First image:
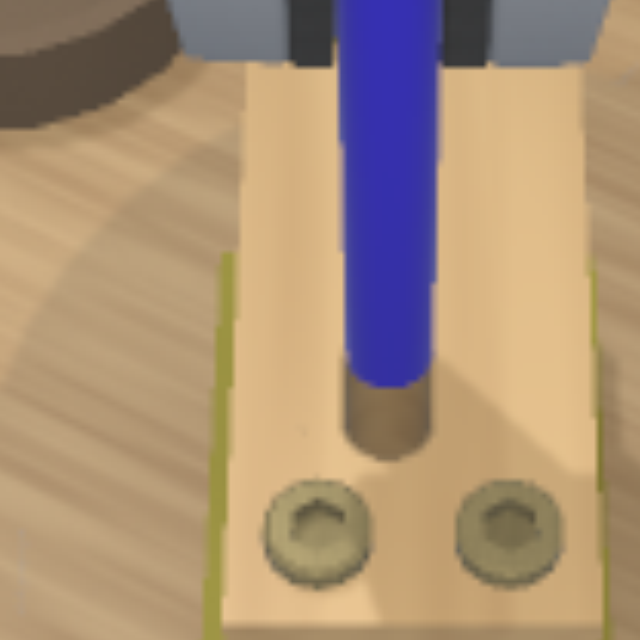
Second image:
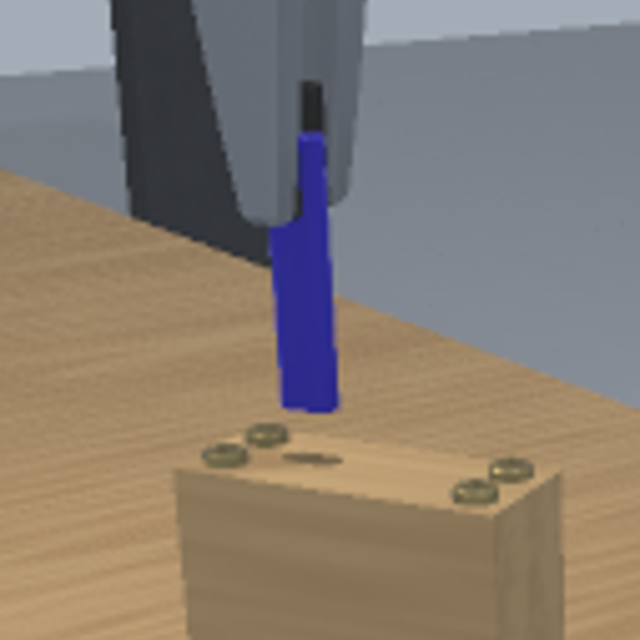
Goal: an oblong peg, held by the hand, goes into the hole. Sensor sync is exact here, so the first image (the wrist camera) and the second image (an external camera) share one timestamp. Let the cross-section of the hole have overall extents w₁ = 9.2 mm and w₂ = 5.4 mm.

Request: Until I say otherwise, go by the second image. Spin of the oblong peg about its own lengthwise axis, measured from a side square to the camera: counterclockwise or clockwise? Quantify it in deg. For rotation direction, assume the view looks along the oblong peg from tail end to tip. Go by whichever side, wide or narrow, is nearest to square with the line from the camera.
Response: Can't tell exactly from this view: somewhere between 60° clockwise and 22° clockwise. A closer look or another angle would help.
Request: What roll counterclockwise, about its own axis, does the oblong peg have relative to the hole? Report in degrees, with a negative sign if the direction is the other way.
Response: 0
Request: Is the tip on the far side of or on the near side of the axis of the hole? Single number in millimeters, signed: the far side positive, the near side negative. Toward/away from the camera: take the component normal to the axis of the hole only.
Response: -0.1
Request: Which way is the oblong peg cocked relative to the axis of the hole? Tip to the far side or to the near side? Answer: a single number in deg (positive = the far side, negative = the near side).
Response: 0
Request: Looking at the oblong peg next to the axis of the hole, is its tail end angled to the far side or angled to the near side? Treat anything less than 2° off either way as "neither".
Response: neither
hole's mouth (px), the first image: [388, 390]
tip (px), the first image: [390, 323]
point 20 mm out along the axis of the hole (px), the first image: [389, 207]
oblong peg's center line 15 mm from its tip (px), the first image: [389, 178]
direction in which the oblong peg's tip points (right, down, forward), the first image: [-0.05, 0.54, 0.84]
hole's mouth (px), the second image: [313, 457]
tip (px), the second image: [310, 406]
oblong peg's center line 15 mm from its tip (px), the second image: [304, 305]
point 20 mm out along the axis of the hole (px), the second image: [305, 324]
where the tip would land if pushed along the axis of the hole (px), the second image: [313, 457]
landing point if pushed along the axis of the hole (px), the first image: [389, 390]
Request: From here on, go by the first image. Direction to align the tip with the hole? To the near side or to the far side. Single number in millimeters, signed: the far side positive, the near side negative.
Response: 0.0
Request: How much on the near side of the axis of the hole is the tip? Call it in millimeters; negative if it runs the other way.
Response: 0.0
